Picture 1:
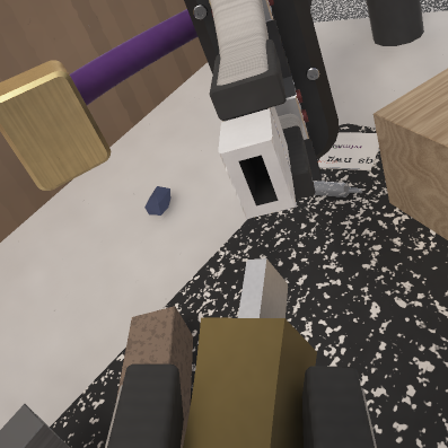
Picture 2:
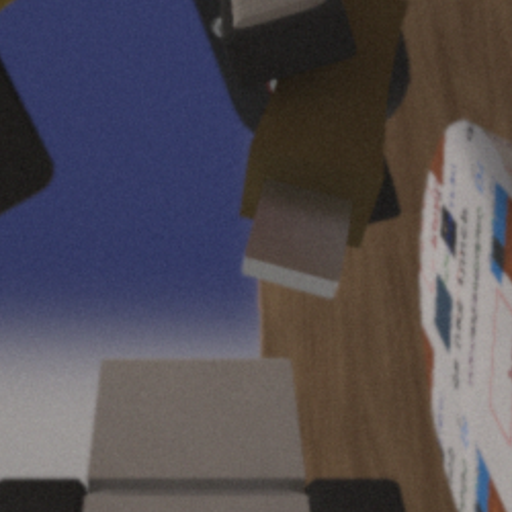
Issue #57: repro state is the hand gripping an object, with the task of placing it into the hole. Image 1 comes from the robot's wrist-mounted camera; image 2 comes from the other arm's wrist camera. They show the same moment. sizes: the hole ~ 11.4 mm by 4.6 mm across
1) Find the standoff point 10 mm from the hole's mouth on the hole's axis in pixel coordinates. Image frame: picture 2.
(196, 313)
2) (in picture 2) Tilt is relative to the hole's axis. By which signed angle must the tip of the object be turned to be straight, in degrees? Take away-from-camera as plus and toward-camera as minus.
-13°
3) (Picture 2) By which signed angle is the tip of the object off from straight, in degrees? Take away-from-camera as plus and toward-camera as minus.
+13°
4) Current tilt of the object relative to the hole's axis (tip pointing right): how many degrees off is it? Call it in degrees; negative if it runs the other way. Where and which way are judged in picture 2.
-17
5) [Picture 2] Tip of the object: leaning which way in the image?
Left
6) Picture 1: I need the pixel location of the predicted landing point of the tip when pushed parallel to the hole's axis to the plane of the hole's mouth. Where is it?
(265, 221)
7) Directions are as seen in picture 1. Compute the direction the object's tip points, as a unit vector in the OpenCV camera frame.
[0.15, -0.74, 0.66]
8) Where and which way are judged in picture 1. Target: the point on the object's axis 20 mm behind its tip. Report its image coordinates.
(253, 399)
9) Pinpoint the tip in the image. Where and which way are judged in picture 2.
(289, 278)
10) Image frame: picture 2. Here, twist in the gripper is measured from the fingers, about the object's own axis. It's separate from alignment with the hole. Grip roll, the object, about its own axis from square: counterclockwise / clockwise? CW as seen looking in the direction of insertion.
Counterclockwise
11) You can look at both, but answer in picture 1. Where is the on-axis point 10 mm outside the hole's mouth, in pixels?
(260, 215)
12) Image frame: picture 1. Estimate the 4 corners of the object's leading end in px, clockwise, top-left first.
(248, 259), (266, 258), (287, 283), (269, 283)
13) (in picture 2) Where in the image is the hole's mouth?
(196, 394)
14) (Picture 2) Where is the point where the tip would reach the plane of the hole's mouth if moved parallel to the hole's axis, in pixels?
(303, 382)
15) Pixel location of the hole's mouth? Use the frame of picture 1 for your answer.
(258, 181)
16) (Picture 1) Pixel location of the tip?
(268, 271)
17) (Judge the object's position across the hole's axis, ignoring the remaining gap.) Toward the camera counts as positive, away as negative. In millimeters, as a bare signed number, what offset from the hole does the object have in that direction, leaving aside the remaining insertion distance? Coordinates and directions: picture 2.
0.9
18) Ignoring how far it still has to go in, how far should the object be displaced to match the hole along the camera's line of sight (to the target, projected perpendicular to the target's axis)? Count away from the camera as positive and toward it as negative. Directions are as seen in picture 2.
+0.9 mm
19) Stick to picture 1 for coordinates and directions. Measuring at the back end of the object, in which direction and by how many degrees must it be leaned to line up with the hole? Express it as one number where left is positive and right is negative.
-9°
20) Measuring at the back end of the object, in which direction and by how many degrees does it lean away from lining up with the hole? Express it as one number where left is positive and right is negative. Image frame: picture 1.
+9°
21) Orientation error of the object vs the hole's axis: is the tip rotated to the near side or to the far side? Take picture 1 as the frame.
Near side
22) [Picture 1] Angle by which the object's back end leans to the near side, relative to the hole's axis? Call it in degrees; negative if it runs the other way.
-19
